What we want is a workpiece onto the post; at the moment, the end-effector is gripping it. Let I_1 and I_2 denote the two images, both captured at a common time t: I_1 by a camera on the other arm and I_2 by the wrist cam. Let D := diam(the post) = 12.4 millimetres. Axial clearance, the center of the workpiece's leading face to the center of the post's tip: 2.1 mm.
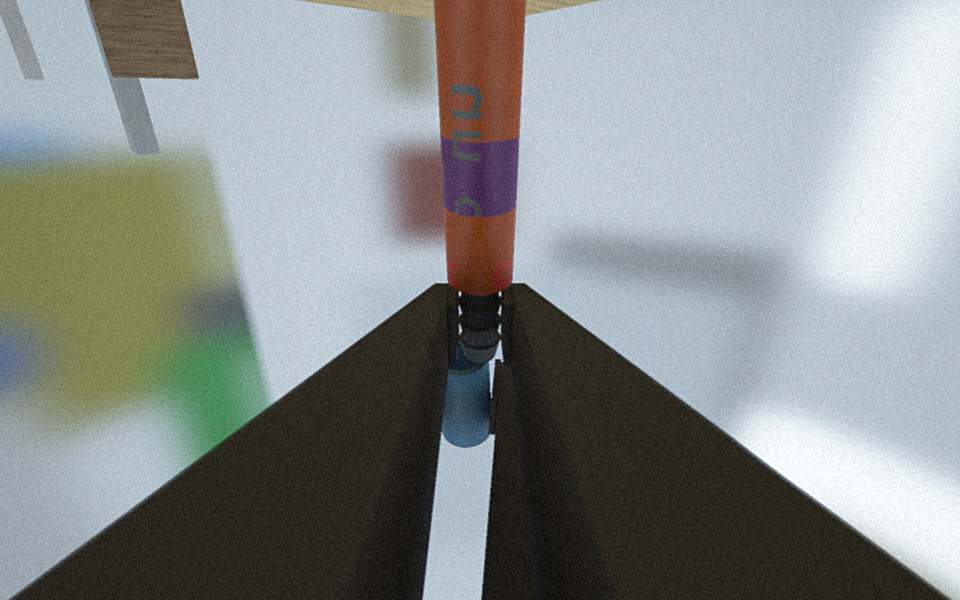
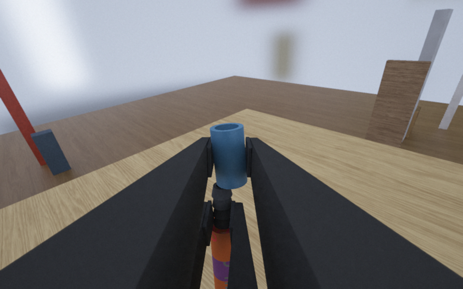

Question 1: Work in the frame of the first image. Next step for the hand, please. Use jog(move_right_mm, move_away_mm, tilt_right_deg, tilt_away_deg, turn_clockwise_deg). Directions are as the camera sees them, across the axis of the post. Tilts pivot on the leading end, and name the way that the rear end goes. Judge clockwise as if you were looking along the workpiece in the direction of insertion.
jog(6.1, -0.8, -3, 0, 0)
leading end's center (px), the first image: (460, 356)
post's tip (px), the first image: (479, 352)
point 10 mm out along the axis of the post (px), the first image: (479, 376)
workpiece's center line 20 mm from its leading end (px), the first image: (464, 402)
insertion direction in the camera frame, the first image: [0.00, -0.83, -0.55]
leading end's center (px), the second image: (231, 181)
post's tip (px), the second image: (221, 185)
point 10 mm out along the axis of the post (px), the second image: (220, 169)
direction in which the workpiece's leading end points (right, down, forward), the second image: [0.09, 0.94, 0.32]
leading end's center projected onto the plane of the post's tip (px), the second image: (232, 184)
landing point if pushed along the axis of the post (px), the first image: (460, 351)
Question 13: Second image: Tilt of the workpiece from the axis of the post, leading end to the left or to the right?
right
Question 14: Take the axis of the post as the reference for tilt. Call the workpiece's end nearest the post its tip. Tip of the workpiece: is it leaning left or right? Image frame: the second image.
Right.
